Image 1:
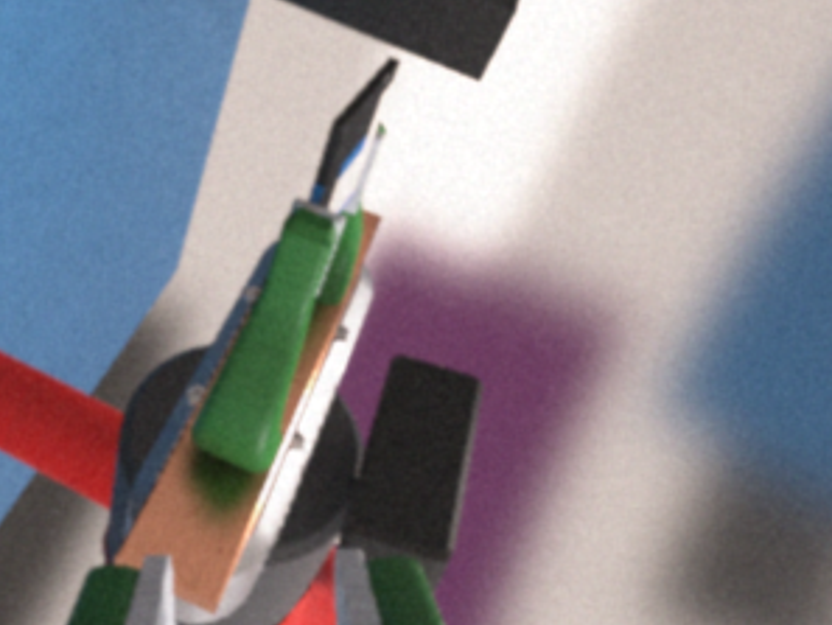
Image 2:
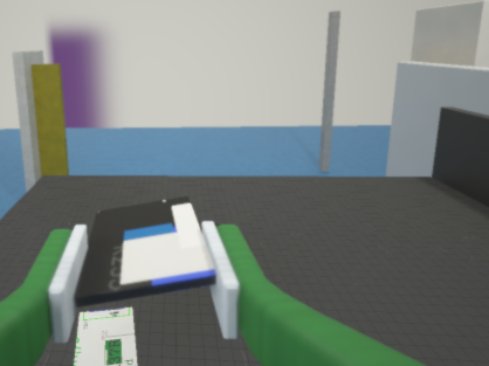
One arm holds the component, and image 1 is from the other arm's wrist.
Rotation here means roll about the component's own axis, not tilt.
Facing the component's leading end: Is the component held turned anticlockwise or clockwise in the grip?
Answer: Clockwise
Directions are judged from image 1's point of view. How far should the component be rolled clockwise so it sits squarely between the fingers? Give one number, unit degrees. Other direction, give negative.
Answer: -8
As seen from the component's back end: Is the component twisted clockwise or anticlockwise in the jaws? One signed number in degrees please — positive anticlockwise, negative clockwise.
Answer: 8
